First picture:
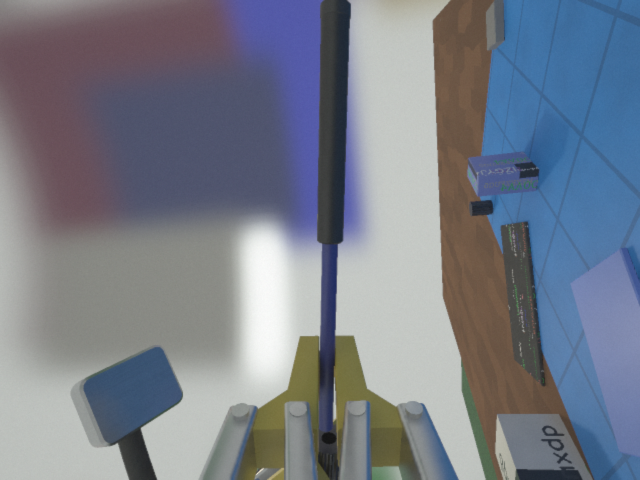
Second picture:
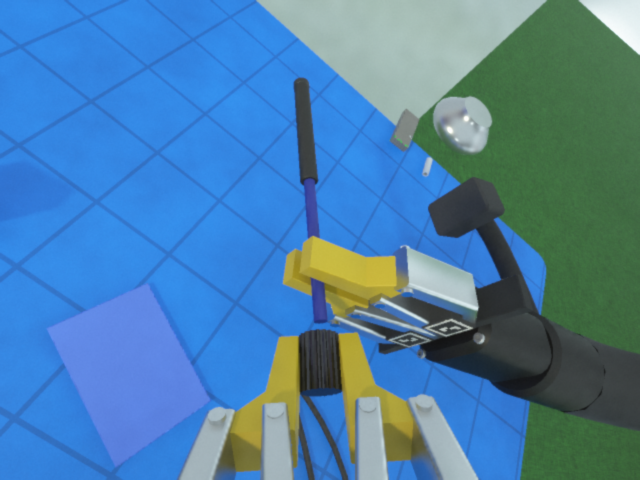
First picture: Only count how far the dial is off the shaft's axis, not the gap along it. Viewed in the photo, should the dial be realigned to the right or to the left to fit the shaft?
Left
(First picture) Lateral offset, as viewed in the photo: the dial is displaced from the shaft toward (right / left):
Right
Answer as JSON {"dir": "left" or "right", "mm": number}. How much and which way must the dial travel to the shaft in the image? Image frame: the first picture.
{"dir": "left", "mm": 1}
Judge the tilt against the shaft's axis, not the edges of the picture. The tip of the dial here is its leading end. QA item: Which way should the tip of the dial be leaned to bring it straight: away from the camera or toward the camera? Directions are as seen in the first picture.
The tip should be leaned 3° away from the camera.
